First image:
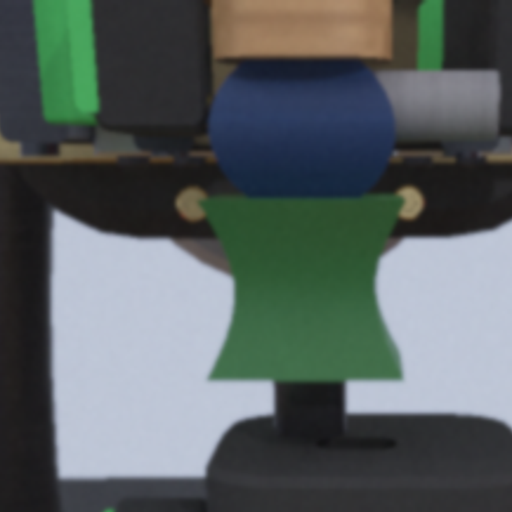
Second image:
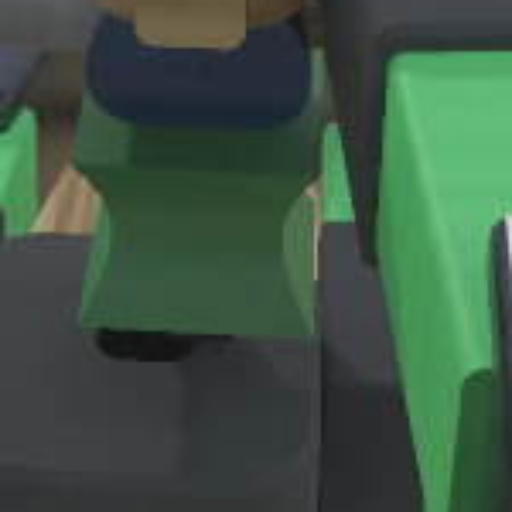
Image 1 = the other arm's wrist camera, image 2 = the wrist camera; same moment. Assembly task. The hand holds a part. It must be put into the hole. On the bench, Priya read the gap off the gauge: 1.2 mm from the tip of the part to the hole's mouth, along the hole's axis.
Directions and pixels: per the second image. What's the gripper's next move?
Move the part 4.2 mm left. Then guide it straight in.

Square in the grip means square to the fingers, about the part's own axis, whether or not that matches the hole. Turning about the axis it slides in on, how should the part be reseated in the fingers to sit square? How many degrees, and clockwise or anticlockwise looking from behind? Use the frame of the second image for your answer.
6 degrees anticlockwise

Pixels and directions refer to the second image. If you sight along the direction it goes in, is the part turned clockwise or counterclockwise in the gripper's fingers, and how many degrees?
Clockwise, 6 degrees
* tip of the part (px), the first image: [310, 432]
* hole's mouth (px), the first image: [356, 443]
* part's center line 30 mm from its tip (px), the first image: [304, 75]
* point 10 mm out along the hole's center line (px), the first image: [355, 334]
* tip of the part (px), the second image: [201, 323]
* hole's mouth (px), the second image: [145, 338]
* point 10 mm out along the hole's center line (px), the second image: [143, 235]
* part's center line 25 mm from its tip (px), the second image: [202, 49]
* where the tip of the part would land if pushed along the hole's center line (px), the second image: [201, 334]
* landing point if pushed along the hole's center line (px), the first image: [310, 445]
